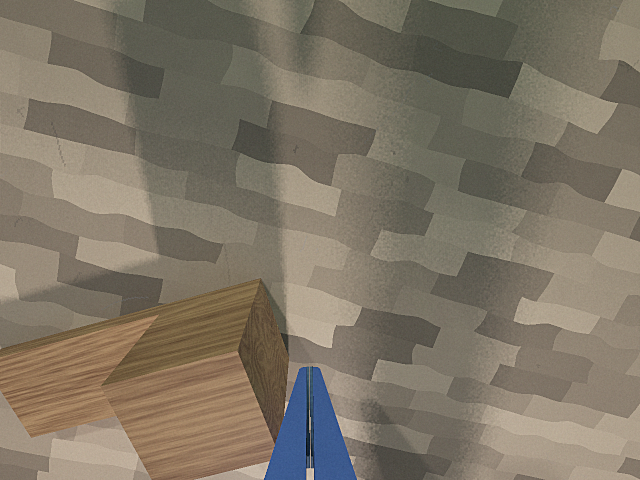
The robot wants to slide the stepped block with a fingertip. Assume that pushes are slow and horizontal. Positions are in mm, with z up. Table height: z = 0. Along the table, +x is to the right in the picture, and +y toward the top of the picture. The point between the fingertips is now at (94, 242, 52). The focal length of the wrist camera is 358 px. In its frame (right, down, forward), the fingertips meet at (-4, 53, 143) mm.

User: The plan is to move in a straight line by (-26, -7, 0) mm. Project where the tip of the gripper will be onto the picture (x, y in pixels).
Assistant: (245, 387)

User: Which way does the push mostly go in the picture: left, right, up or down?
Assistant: left

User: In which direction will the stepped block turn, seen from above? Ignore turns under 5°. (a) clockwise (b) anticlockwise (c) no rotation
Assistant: c

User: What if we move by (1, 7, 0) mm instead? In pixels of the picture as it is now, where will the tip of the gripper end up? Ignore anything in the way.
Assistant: (313, 357)

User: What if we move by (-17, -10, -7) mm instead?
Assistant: (269, 382)

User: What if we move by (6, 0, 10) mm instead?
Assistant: (324, 389)

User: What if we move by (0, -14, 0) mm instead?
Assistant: (310, 400)

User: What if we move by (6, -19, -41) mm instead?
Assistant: (321, 352)

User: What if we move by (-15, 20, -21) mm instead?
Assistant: (273, 304)

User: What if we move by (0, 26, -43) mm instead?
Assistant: (309, 271)
